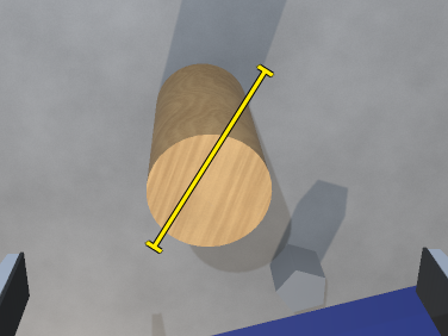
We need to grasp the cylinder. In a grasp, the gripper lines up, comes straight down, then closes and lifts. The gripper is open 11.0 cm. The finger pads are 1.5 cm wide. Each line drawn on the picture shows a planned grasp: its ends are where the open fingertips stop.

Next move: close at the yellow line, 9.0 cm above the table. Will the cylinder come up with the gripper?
Yes.
